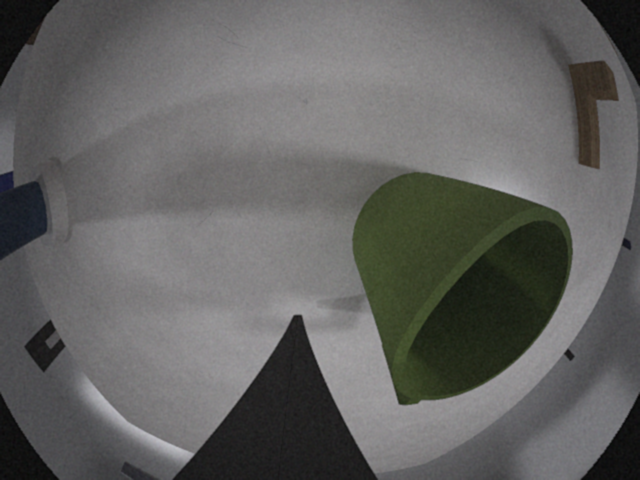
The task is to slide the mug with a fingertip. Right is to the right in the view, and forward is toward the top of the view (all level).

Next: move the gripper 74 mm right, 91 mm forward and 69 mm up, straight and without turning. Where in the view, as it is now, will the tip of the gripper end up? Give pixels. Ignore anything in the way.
(572, 182)

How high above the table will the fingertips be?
83 mm

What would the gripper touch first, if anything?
The mug

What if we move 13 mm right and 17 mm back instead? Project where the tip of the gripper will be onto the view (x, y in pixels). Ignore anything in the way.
(320, 337)
